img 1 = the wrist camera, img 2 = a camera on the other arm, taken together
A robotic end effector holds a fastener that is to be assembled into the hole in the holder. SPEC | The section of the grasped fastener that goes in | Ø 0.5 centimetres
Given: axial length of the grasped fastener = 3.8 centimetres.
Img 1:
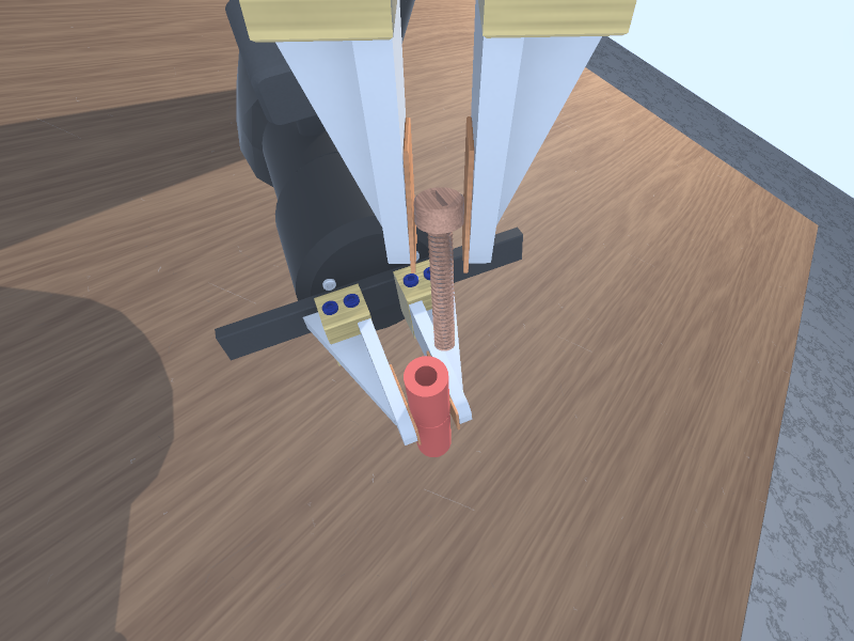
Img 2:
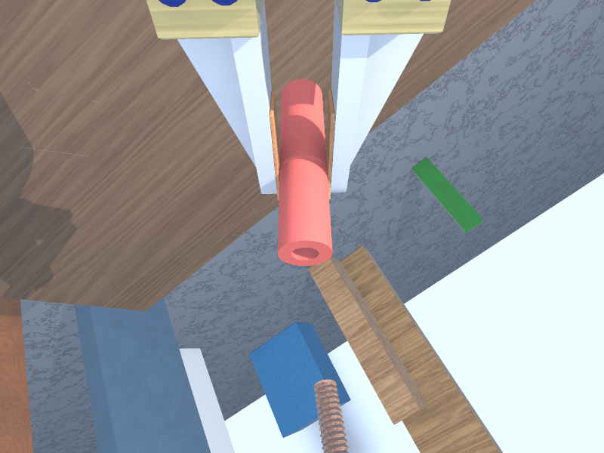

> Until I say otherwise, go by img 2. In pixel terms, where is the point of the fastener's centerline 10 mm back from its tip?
(333, 436)
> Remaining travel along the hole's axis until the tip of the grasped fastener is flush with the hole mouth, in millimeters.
27.2 mm
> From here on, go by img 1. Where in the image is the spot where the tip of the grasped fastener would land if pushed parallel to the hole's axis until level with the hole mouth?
(447, 392)
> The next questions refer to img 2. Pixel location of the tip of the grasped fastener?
(324, 384)
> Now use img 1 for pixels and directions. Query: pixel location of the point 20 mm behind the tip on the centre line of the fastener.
(441, 274)
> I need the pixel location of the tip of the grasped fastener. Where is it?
(444, 344)
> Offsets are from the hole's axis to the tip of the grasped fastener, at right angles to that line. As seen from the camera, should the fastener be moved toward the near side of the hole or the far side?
far
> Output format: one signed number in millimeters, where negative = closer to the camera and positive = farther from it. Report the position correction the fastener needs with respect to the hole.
5.6
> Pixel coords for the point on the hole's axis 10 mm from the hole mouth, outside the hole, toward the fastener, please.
(423, 359)
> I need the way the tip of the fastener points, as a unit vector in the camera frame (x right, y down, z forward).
[0.05, 0.75, 0.66]
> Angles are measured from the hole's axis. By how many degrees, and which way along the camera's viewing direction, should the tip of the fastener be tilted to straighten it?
17° away from the camera
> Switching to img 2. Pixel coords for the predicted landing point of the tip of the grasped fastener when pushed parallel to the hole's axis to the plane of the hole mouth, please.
(319, 266)
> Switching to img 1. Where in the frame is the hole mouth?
(426, 375)
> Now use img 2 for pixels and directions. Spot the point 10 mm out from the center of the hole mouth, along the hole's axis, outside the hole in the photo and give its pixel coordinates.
(306, 294)
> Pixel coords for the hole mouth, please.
(305, 254)
